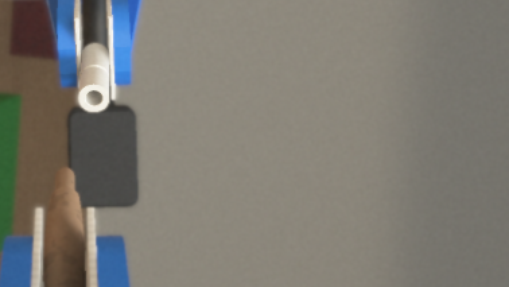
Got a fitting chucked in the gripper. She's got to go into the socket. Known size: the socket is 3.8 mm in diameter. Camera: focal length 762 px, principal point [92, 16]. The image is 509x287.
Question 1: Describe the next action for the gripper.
Tilt the fitting's back end 3 degrees left and 3 degrees closer to the camera, pivoting on its tip. Shift the fitting 0.49 cm right. Then slide it straight in.
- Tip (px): [64, 171]
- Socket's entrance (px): [93, 98]
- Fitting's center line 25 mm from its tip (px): [64, 267]
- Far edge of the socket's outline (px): [93, 105]
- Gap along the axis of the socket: 2.90 cm
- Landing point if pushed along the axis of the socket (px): [71, 98]
